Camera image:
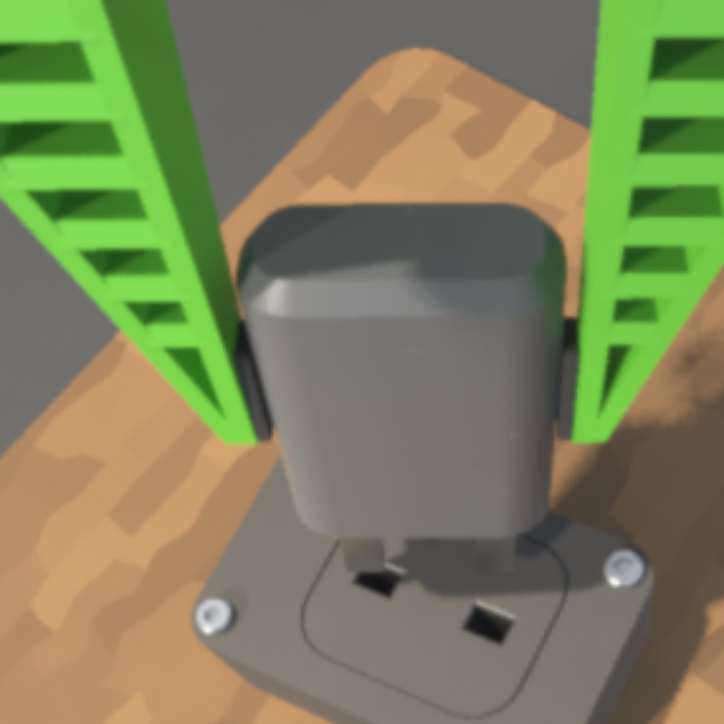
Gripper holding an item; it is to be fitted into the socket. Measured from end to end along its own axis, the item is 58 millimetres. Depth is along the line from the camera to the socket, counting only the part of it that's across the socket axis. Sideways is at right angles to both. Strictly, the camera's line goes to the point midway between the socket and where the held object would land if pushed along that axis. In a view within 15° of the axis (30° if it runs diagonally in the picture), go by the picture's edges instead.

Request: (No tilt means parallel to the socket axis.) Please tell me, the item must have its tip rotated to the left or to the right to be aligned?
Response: To the right.

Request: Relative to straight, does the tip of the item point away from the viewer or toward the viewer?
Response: toward

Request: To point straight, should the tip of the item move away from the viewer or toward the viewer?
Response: away

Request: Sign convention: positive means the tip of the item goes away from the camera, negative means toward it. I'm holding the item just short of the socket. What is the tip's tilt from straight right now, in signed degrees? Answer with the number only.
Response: -9

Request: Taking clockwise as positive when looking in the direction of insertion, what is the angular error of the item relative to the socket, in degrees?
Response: -28°

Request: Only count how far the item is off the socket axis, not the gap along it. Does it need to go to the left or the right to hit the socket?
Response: left

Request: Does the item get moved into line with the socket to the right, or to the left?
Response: left

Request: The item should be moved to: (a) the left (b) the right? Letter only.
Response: a

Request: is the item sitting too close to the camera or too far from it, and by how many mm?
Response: too far from the camera, 4.3 mm

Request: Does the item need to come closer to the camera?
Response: Yes.
